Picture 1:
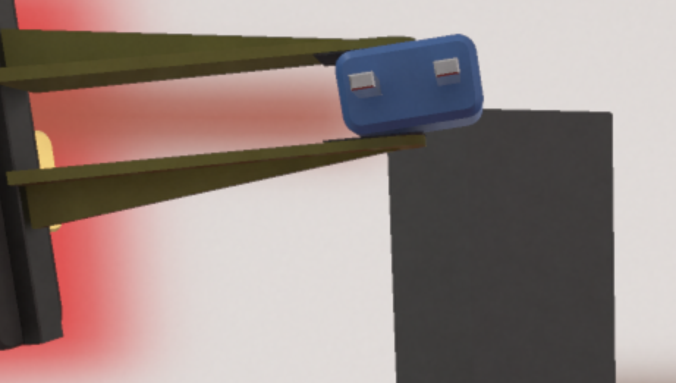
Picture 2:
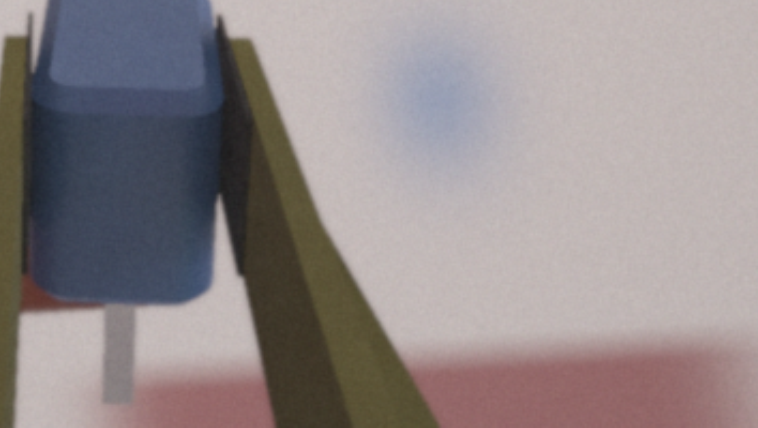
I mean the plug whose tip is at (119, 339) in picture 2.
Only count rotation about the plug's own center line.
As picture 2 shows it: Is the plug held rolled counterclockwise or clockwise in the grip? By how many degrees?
4 deg clockwise
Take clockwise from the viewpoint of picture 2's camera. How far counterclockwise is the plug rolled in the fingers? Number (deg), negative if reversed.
-4
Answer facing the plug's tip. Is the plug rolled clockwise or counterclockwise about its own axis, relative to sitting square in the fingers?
Counterclockwise
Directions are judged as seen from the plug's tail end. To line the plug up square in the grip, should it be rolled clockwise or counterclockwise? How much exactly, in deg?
4 deg counterclockwise
